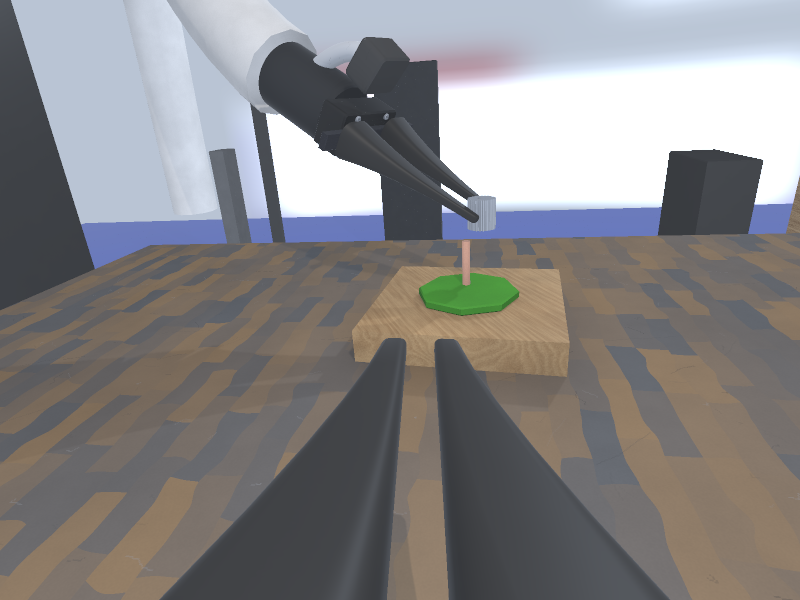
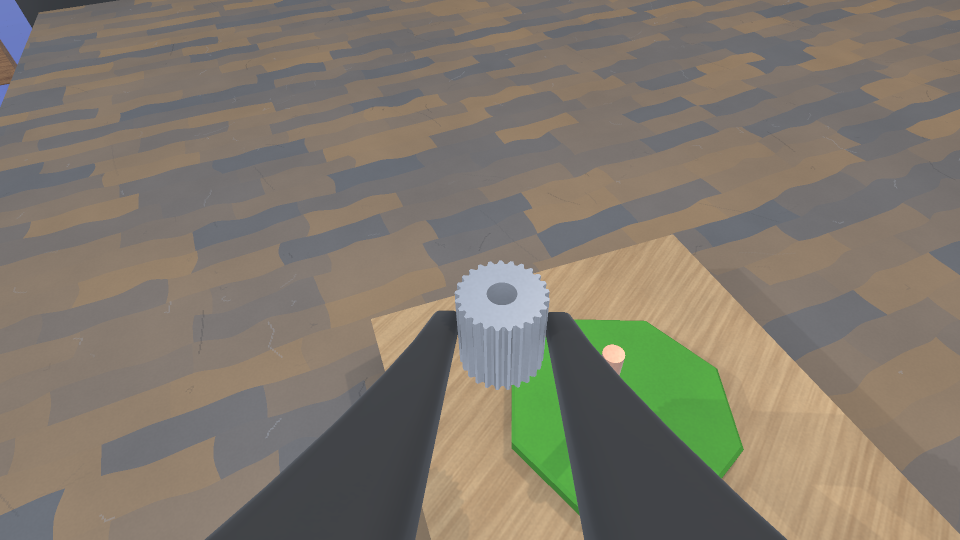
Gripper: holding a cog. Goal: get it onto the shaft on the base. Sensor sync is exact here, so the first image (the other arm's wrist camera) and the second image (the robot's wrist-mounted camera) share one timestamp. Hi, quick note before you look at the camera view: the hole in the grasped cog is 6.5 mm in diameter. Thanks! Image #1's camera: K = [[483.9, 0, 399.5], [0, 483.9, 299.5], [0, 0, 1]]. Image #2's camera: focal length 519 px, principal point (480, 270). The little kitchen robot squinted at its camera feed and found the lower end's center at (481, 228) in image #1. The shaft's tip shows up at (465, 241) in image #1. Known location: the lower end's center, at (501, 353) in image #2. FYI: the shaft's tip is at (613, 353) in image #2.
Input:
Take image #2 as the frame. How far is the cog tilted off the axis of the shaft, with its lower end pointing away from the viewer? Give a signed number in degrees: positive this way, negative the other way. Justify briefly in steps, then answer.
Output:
Lower end at (501, 353)
20 mm back along its center line: (501, 298)
If it were straight, that would be at (501, 298)
The difference has a component of 0.0 px away from the viewer
At about 3.57 px/mm, that's 0.0 / 3.57 = 0.0 mm
Its tail end leans asin(0.0 / 20) = 0° that way
Answer: 0

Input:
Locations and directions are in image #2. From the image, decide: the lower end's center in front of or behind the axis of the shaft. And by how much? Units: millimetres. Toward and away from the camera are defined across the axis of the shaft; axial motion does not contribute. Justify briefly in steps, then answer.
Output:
Image #2: lower end at (501, 353), shaft at (613, 353)
Image #1: lower end at (481, 228), shaft at (465, 241)
Let g be the gap along the axis, d the offset away from image #2's camera, and s the offset to the right in image #2
s ≈ -26.5 mm
In image #2 it looks -7.6 mm out along the axis: 0.61 g + 0.78 d + 0.13 s = -7.6
In image #1 it looks 9.0 mm out along the axis: 0.96 g - 0.17 d - 0.2 s = 9.0
Solving: g = 2.6 mm, d = -7.3 mm
Answer: in front, 7.3 mm

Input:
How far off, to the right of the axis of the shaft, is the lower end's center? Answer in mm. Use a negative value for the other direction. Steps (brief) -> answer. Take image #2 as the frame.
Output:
Lower end at (501, 353), shaft at (613, 353)
Gap along the axis ≈ 2.5 mm
Pushed straight on, it lands at (501, 359)
Its miss has a component of 110.6 px to the left
Scale that way ≈ 4.18 px/mm
Offset = 110.6 / 4.18 = 26.5 mm
Answer: -26.5
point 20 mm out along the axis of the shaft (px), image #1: (465, 211)
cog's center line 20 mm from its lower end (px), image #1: (481, 200)
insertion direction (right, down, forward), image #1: [0.06, 0.93, 0.37]
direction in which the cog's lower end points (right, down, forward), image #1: [0.06, 0.93, 0.37]
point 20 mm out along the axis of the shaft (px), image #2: (628, 298)
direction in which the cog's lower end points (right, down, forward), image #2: [0.02, 0.71, 0.71]
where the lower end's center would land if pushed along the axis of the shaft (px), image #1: (481, 231)
